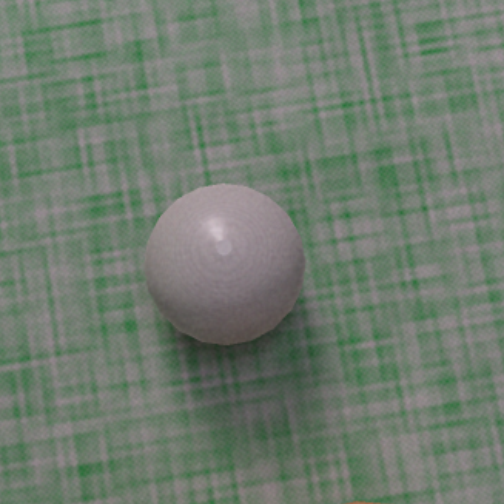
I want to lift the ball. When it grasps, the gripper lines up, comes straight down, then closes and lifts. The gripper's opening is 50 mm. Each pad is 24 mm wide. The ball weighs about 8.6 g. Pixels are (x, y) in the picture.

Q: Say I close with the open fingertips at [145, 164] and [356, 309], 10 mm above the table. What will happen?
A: It's held firmly, and lifts cleanly.
